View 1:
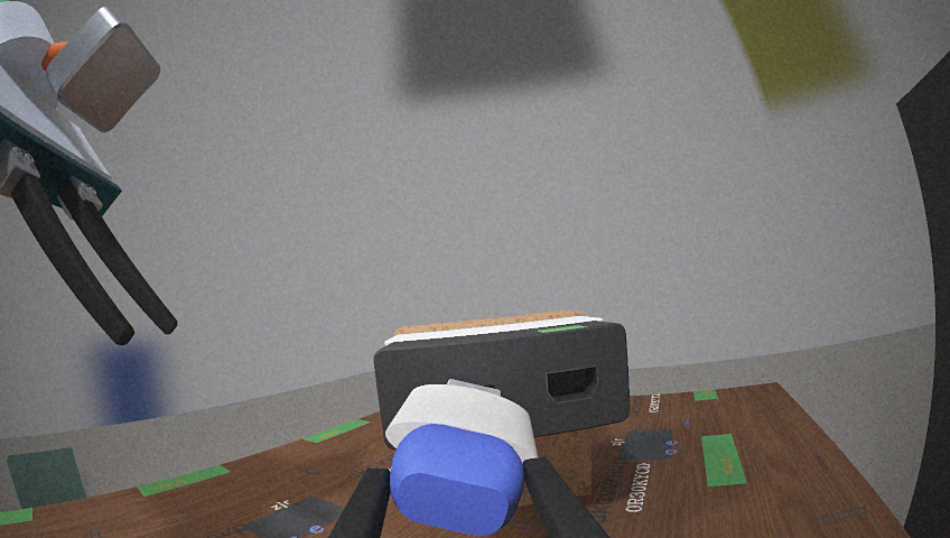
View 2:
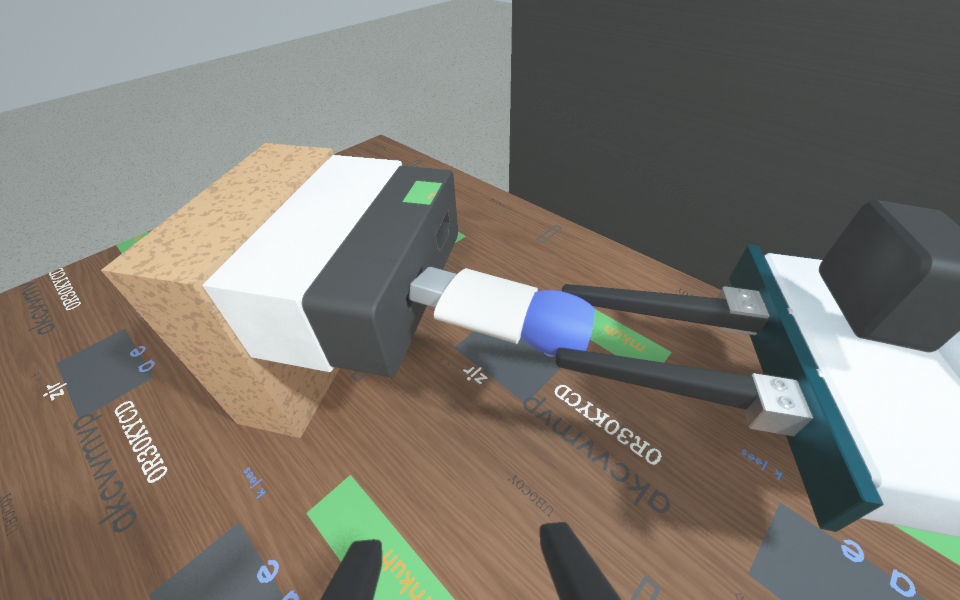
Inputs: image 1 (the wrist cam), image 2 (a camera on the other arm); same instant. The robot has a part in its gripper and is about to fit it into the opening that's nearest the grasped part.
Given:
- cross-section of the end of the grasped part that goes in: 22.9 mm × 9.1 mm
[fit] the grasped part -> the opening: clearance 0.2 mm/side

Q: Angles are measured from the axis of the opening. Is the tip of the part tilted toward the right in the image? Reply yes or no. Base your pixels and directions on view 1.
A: yes

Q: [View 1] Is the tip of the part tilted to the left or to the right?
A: The tip is tilted to the right.

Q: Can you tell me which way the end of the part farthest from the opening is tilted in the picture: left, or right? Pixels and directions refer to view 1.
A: Left

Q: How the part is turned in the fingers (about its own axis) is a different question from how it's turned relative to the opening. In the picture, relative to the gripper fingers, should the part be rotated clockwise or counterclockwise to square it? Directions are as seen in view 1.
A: It should be rotated counterclockwise.

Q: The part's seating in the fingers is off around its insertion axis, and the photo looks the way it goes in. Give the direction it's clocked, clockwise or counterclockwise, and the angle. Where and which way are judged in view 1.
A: clockwise, 16°

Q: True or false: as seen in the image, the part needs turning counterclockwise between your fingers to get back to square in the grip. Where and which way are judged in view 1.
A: True

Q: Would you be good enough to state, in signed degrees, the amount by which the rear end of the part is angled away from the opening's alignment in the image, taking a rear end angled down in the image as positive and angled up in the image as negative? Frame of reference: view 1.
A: +6°

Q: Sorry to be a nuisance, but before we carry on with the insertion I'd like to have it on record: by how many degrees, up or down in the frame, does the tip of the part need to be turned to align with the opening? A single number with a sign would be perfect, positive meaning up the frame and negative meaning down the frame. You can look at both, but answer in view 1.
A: -6°

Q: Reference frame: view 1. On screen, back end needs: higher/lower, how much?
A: Higher, 6°

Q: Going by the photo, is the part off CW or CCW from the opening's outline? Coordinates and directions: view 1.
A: It's off 18° CW.

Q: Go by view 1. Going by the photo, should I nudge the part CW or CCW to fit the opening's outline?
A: Nudge it 18° CCW.

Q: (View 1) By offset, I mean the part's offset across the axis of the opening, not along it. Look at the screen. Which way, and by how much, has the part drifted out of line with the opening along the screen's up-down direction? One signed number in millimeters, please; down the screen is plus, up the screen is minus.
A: -2.6 mm

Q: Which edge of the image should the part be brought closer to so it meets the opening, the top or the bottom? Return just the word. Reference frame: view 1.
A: bottom

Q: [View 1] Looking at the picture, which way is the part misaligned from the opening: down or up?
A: Up

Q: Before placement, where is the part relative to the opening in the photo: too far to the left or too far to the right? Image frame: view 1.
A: It's too far to the right.
